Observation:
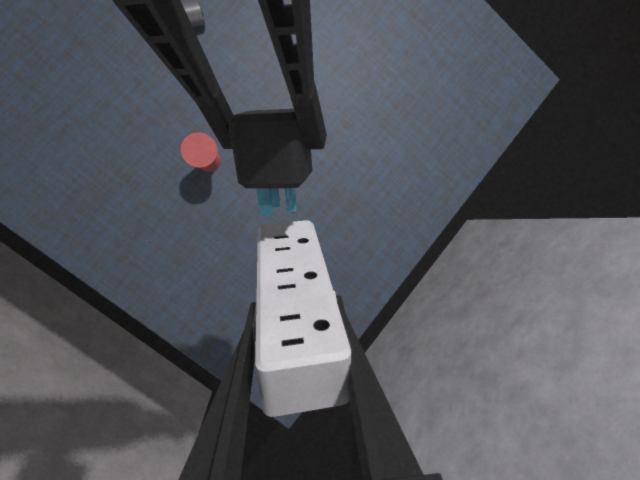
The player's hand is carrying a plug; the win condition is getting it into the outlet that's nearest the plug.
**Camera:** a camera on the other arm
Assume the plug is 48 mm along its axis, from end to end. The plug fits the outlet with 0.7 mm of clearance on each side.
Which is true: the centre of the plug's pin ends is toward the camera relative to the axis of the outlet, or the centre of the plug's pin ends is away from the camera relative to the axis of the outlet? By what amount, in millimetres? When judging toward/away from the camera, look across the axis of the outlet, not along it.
Toward, 0.6 mm

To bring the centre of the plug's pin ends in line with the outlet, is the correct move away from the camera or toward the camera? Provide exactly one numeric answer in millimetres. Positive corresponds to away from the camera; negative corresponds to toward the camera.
0.6

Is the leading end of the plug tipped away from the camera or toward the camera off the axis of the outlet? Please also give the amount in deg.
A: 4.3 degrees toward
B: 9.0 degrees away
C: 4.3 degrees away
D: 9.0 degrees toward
A

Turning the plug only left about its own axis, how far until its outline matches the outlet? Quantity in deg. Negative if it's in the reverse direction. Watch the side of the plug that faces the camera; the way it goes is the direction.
-17.9

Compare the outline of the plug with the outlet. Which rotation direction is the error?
Clockwise
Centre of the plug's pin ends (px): [280, 211]
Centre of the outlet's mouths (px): [291, 241]
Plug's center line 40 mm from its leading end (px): [271, 128]
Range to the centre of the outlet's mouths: 18.7 cm
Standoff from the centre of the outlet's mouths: 18.1 mm
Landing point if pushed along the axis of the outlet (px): [283, 243]
